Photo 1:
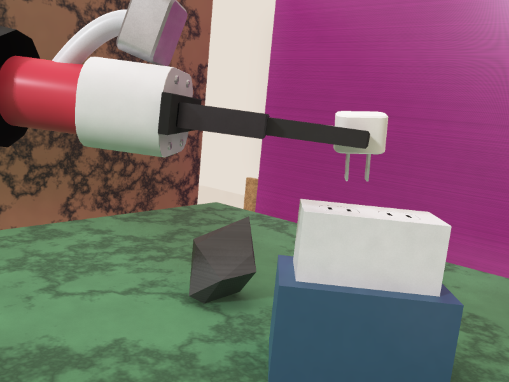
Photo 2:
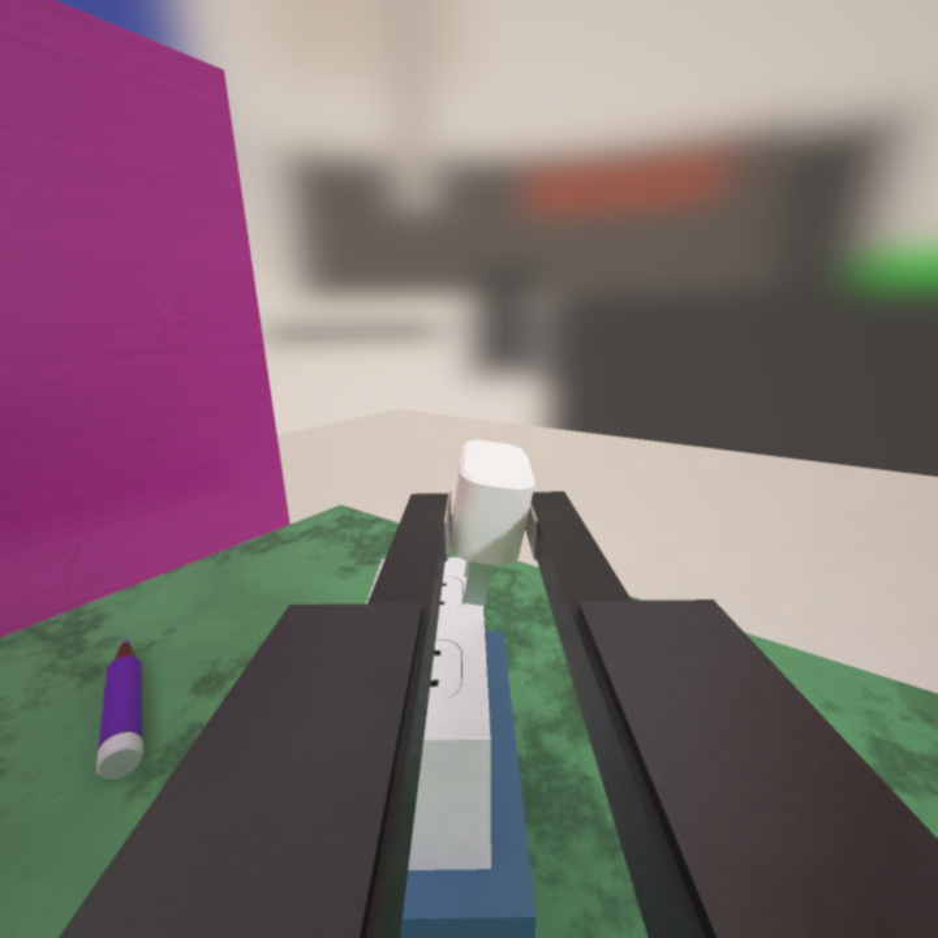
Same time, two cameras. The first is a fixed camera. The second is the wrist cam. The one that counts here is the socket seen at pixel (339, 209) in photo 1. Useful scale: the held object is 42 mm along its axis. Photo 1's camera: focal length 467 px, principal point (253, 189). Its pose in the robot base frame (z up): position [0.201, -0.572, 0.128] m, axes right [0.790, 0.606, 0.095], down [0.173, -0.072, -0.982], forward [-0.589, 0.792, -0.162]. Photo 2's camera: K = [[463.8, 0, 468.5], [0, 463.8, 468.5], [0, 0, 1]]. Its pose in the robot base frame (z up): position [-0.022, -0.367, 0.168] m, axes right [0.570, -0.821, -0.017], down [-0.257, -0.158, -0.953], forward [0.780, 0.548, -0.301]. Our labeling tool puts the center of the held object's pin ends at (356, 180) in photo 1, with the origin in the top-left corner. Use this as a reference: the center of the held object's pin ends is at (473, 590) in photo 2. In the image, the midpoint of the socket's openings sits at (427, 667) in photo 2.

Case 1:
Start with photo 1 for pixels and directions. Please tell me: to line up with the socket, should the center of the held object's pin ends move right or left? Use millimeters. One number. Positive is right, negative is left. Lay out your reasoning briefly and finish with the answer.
Tip at (356, 180), socket at (339, 209)
Gap along the axis ≈ 22.5 mm
Pushed straight in, it lands at (351, 214)
Its miss has a component of 12.9 px right
Scale that way ≈ 1.56 px/mm
Offset = 12.9 / 1.56 = 8.3 mm
So: -8.3
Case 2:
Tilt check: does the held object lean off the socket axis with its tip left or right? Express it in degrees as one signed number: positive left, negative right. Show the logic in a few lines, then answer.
Tip at (356, 180)
30 mm back along its center line: (360, 133)
If it were straight, that would be at (362, 132)
The difference has a component of 2.5 px left
At about 1.66 px/mm, that's 2.5 / 1.66 = 1.5 mm
Its top leans asin(1.5 / 30) = 3° that way, so its tip points right
So: -3
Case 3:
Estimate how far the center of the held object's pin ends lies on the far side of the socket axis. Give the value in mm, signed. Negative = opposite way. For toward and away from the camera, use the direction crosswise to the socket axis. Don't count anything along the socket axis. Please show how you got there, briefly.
Photo 1: tip at (356, 180), socket at (339, 209)
Photo 2: tip at (473, 590), socket at (427, 667)
Let g be the gap along the axis, d the offset away from photo 1's camera, and s the offset to the right in photo 1
s ≈ 8.3 mm
In photo 1 it looks 19.7 mm out along the axis: 0.98 g + 0.18 d = 19.7
In photo 2 it looks 14.9 mm across the axis (right is positive): -0.96 d + 0.29 s = 14.9
Solving: g = 22.5 mm, d = -13.0 mm
So: -13.0
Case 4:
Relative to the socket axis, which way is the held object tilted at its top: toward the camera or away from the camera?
toward
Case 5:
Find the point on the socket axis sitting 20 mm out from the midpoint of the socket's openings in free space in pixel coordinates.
(343, 179)
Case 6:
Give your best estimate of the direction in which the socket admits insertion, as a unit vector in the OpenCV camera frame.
[-0.09, 0.98, 0.16]
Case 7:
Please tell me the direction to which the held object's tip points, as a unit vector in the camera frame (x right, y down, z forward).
[-0.01, 0.95, 0.31]
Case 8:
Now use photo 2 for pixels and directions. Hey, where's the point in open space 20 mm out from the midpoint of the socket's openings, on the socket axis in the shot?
(424, 610)
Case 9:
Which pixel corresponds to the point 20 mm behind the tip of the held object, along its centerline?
(483, 531)
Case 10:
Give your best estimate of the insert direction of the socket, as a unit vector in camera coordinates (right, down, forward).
[0.02, 0.95, 0.30]
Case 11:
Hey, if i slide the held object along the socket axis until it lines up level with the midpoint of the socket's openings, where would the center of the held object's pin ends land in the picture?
(474, 653)
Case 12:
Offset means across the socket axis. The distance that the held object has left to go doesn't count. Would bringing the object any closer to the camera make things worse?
No
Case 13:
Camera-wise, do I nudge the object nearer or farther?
nearer
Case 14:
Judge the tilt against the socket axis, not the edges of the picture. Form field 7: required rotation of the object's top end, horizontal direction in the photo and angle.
Left, 9°
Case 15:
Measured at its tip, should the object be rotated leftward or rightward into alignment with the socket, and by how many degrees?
Rightward, 9°
